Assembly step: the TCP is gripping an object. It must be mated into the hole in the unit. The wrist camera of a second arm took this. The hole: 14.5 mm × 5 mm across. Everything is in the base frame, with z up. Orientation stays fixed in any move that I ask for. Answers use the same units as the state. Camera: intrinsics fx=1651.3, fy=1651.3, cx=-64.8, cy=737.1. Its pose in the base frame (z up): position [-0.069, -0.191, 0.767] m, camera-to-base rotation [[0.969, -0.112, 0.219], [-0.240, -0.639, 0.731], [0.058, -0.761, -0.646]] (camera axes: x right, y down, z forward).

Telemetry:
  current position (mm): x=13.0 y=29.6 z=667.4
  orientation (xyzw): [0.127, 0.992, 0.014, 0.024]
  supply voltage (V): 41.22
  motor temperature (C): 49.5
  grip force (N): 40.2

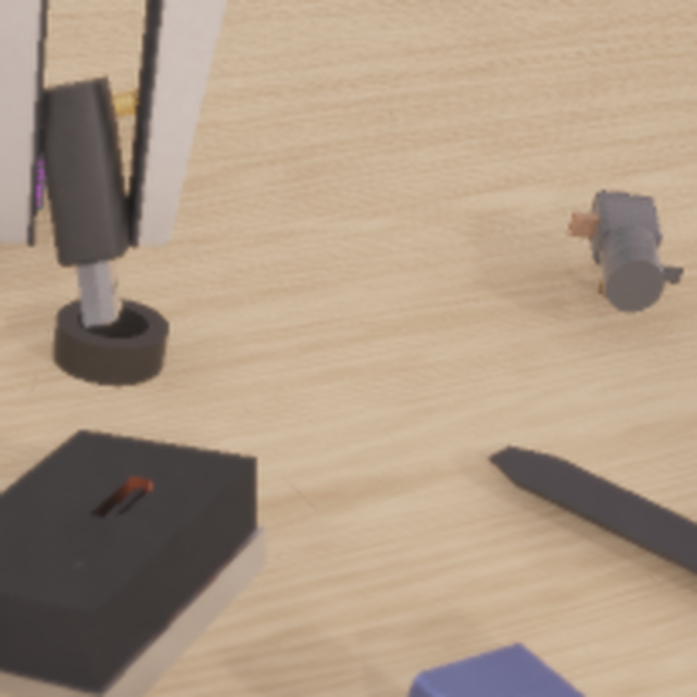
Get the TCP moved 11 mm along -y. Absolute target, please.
x=13.0 y=18.6 z=667.4
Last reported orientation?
[0.127, 0.992, 0.014, 0.024]
